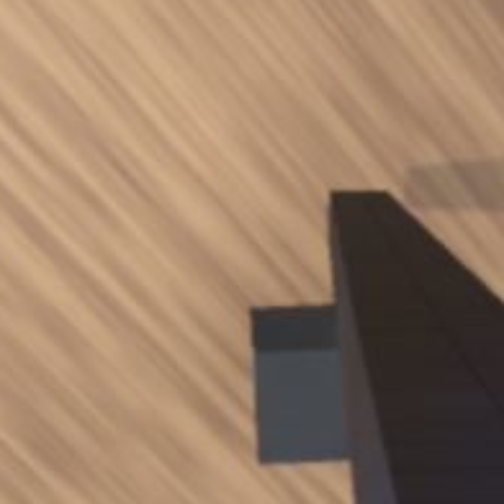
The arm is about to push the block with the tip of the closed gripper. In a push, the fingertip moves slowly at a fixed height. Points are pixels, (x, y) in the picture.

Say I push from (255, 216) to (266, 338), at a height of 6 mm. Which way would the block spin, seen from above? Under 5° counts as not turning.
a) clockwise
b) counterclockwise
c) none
b
